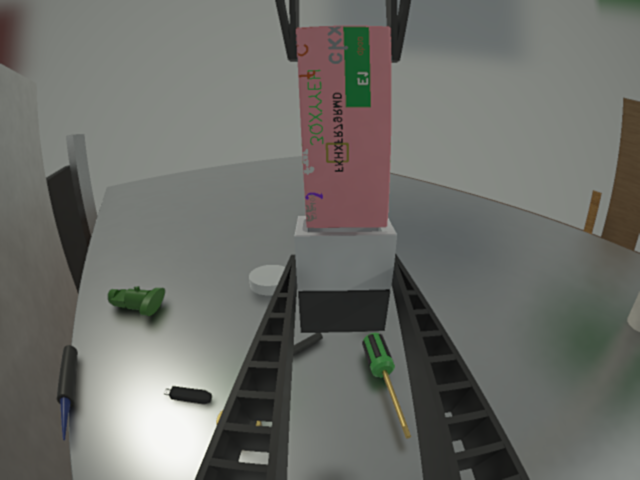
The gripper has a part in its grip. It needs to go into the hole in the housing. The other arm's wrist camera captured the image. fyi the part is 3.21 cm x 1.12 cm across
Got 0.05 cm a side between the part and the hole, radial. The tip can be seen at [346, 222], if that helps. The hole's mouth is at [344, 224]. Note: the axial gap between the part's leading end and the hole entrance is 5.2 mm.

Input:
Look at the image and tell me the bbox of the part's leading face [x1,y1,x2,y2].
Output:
[307, 217, 386, 228]
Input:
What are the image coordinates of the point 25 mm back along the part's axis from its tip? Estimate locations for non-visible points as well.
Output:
[346, 162]
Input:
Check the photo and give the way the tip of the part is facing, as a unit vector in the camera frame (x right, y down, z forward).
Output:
[0.04, 0.89, 0.46]
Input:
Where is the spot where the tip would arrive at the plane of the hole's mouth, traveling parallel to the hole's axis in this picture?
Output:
[346, 233]
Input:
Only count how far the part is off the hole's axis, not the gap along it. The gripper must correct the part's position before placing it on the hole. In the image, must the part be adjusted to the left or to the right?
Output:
To the left
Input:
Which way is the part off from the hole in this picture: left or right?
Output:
right
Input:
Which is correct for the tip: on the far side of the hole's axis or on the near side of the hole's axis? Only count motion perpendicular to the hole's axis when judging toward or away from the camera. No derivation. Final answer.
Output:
Near side
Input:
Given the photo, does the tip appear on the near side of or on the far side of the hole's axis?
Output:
Near side
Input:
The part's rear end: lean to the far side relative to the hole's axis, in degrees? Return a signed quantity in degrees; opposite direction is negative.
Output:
-1.3
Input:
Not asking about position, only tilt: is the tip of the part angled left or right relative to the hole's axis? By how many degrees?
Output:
1.2° right
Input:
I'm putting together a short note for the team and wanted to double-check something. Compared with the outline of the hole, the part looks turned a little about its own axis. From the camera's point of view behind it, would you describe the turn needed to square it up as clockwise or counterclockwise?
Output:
Counterclockwise
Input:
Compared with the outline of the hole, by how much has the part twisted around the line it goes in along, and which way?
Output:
Clockwise, 2.6°.
